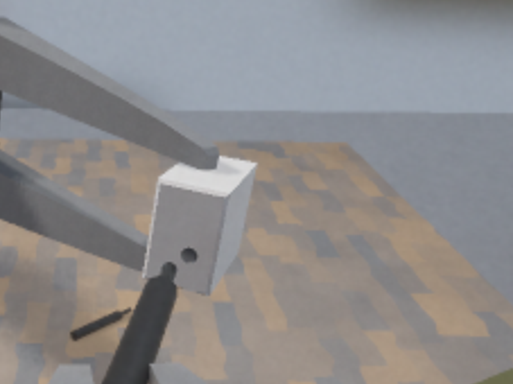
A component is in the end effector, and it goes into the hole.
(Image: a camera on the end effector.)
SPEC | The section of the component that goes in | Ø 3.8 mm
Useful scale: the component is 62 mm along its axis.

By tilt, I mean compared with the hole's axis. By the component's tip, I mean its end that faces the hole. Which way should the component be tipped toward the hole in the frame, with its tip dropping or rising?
dropping

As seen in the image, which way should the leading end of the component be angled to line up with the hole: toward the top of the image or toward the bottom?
bottom

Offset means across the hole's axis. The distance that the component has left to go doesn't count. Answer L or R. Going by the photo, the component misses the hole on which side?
L

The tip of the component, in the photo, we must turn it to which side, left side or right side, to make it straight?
right

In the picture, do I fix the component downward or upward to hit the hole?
Fix it upward in the picture.

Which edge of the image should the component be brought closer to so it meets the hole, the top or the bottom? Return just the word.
top
